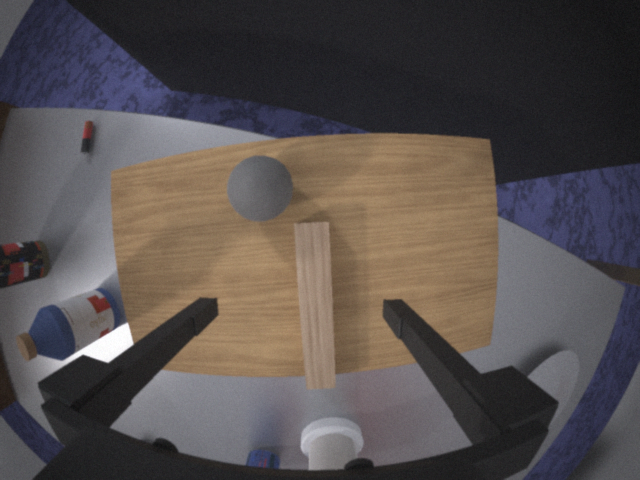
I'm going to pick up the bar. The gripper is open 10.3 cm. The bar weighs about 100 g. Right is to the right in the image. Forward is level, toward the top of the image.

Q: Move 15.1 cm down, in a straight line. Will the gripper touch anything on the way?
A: Yes.

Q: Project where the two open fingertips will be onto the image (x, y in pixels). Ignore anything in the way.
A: [263, 265] and [350, 265]

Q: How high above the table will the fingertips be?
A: -1.5 cm
